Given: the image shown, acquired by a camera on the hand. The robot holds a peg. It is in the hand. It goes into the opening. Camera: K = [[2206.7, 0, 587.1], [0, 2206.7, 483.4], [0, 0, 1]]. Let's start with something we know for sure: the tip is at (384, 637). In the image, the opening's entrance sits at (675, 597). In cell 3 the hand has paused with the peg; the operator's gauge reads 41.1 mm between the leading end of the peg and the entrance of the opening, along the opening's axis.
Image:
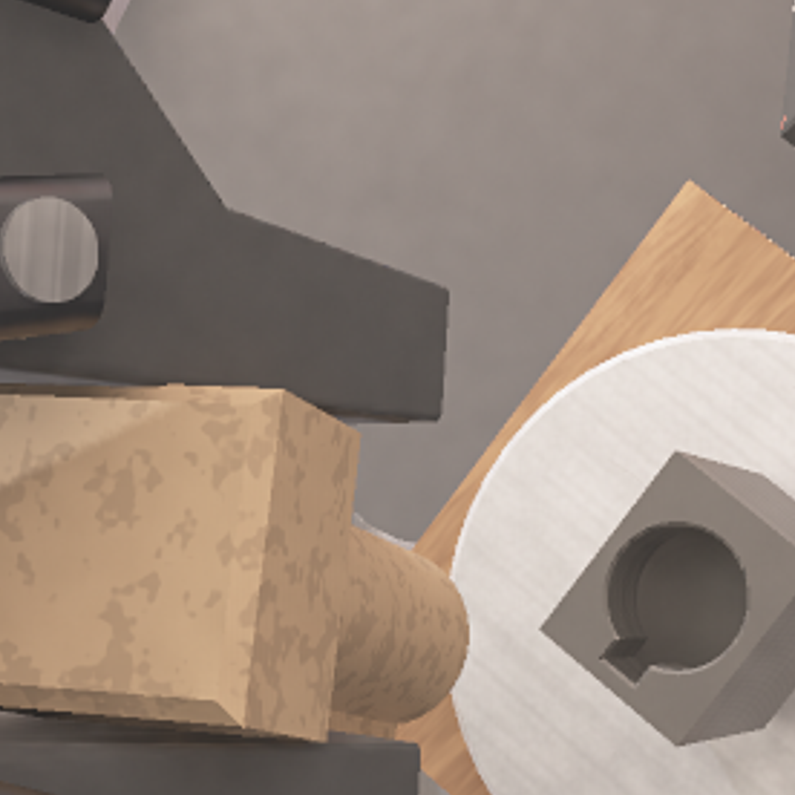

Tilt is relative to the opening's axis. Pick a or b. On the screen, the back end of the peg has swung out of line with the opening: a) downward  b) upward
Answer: b
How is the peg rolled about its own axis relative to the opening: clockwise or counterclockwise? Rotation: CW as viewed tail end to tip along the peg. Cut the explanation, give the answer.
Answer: counterclockwise
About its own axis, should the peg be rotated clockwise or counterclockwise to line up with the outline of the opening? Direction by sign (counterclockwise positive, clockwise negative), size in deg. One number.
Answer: -35.3
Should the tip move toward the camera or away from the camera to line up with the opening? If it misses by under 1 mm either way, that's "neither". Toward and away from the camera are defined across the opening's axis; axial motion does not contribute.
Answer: toward
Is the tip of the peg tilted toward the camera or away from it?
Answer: away
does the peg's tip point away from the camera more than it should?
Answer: yes
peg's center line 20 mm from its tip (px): (254, 594)
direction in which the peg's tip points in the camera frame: [0.26, 0.18, 0.95]
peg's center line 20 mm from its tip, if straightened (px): (238, 640)
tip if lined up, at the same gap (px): (498, 591)
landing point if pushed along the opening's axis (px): (585, 633)
